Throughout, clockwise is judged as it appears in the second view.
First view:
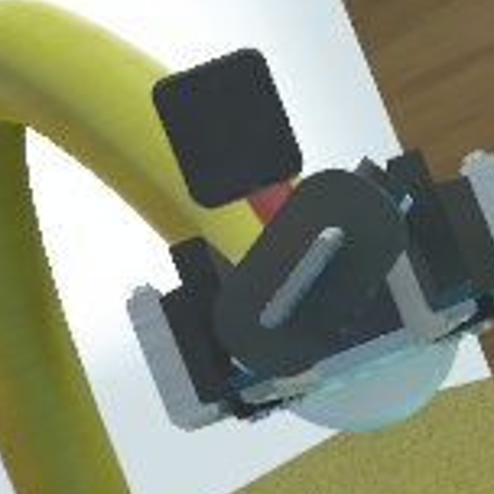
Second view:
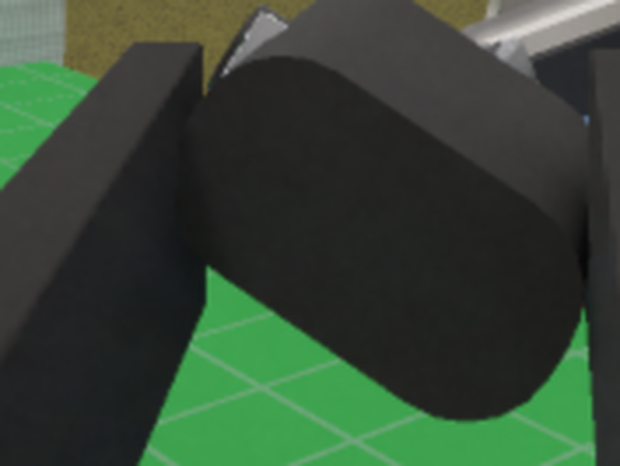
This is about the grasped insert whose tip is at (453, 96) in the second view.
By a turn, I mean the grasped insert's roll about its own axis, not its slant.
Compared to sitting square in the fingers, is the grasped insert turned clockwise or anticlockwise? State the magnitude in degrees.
clockwise, 31°
